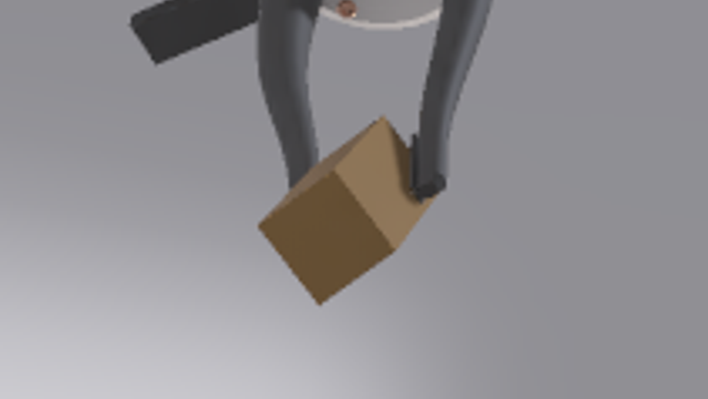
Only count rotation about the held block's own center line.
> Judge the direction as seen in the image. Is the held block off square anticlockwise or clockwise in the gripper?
anticlockwise
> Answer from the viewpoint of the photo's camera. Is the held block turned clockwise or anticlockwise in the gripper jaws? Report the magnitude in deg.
13 degrees anticlockwise
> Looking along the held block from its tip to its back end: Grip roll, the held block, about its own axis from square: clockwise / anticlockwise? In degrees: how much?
13 degrees anticlockwise
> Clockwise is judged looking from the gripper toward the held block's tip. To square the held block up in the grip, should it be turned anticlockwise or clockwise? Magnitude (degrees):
13 degrees anticlockwise
